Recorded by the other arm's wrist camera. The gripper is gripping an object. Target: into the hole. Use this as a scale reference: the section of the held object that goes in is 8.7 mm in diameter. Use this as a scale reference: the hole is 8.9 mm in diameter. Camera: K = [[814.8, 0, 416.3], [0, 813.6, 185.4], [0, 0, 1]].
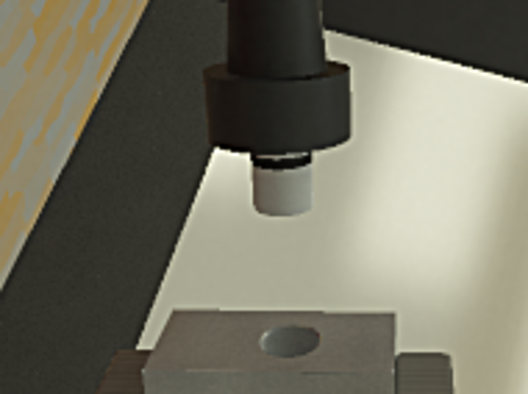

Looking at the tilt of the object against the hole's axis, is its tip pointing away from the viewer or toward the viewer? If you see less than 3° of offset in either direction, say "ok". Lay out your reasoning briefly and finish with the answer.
If it were straight, the object would be seen about 66° from end-on
It's seen about 71° from end-on
Its rear end leans 71 - 66 = 5° away from the viewer, so its tip points toward the viewer
Answer: Toward
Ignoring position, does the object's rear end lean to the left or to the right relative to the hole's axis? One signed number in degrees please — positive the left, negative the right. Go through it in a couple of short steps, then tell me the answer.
Tip at (283, 207)
20 mm back along its center line: (277, 71)
If it were straight, that would be at (277, 74)
The difference has a component of 0.0 px to the right
At about 7.34 px/mm, that's 0.0 / 7.34 = 0.0 mm
Its rear end leans asin(0.0 / 20) = 0° that way
Answer: 0
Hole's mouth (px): (290, 340)
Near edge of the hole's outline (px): (291, 356)
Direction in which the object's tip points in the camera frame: [-0.01, 0.95, 0.31]
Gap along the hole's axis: 23.1 mm
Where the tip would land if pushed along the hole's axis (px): (290, 340)
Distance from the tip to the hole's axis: 0.1 mm
